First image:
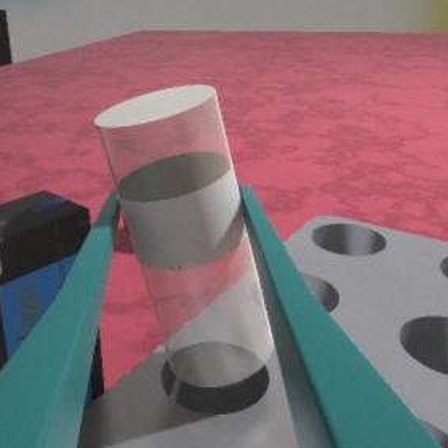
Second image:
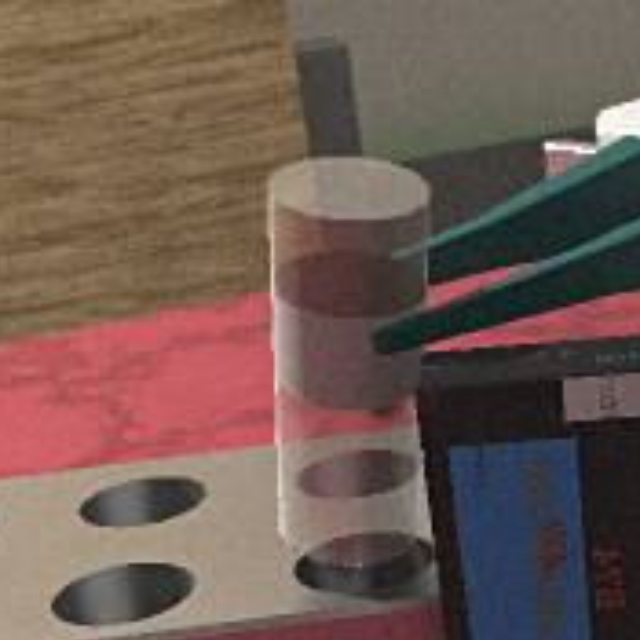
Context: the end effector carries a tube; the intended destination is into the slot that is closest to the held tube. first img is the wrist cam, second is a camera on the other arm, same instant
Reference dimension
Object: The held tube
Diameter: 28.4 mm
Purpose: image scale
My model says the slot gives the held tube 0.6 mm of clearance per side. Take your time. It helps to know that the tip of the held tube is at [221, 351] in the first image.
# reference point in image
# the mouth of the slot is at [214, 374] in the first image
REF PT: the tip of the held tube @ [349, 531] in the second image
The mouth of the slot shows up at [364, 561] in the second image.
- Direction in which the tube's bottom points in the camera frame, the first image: [0.24, 0.91, 0.34]

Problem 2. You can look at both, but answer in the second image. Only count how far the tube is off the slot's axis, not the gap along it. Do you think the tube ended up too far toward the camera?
No

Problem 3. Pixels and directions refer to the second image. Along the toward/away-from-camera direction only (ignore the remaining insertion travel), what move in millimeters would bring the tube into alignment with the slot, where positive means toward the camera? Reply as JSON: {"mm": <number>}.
{"mm": 1}
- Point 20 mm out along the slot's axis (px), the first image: [214, 311]
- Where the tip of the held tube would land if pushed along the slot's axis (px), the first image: [221, 372]

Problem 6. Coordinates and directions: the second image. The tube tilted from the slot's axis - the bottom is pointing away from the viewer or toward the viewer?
Away

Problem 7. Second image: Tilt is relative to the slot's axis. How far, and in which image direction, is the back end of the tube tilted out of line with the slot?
7.8° to the right

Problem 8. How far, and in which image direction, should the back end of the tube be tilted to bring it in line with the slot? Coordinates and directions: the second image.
7.8° to the left
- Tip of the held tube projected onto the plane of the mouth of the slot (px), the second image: [354, 561]
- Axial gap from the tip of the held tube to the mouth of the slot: 7 mm
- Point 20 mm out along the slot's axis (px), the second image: [349, 469]
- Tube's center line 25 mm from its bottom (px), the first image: [200, 273]
